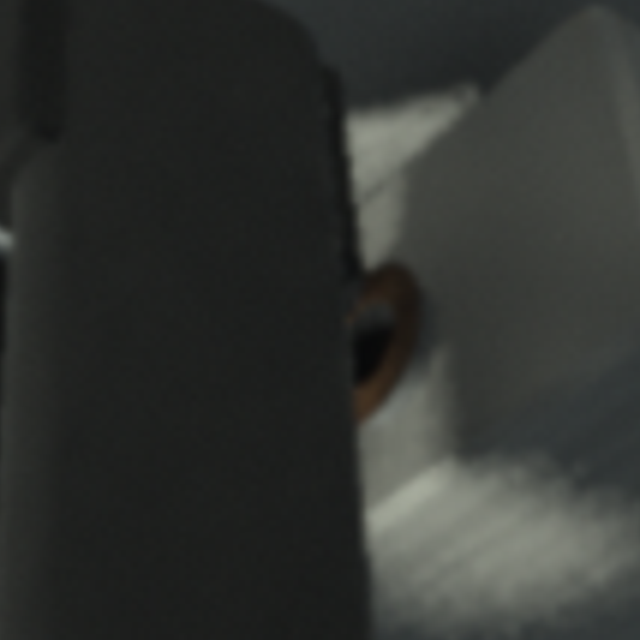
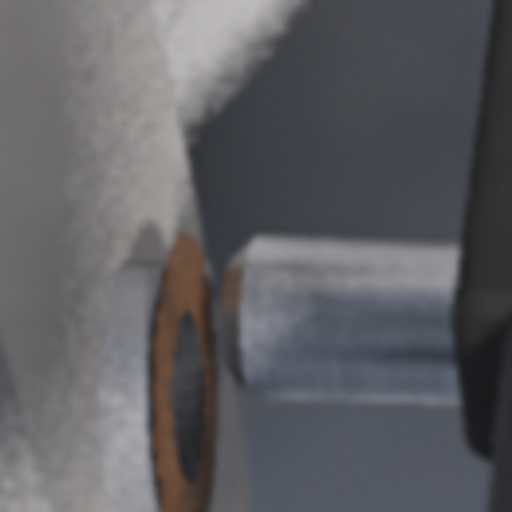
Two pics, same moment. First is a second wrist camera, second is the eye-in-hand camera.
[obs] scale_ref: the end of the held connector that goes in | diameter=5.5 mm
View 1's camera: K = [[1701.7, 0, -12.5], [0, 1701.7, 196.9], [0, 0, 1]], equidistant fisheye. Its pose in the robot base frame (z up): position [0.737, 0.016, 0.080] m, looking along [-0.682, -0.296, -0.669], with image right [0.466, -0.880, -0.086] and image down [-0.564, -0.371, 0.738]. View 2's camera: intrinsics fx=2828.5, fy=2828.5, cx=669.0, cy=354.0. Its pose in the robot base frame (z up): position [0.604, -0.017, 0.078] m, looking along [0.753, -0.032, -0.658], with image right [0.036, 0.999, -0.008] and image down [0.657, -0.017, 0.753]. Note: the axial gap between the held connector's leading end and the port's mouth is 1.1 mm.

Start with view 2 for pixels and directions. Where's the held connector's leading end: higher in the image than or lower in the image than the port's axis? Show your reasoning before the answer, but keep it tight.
Tip at [232, 316], port at [187, 396]
Gap along the axis ≈ 1.1 mm
Pushed straight in, it lands at [199, 316]
Its miss has a component of 80.2 px up in the image
Scale that way ≈ 29.95 px/mm
Offset = 80.2 / 29.95 = 2.7 mm
=> Higher

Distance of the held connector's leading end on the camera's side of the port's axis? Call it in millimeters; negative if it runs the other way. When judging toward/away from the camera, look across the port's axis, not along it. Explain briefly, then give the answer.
View 2: tip at [232, 316], port at [187, 396]
View 1: tip at [344, 295], port at [363, 346]
Let g be the gap along the axis, d the offset away from view 2's camera, and s the offset downward in view 2
s ≈ -2.7 mm
In view 2 it looks 1.5 mm out along the axis: 0.98 g + 0.19 d = 1.5
In view 1 it looks -2.3 mm across the axis (down is positive): -1.0 d + 0.06 s = -2.3
Solving: g = 1.1 mm, d = 2.1 mm
=> -2.1

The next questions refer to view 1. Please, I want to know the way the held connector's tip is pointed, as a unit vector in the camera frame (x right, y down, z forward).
[0.88, 0.35, 0.33]

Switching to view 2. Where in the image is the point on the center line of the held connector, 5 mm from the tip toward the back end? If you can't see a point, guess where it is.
[379, 319]

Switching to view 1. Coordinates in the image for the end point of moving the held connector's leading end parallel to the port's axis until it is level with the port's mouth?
[359, 302]
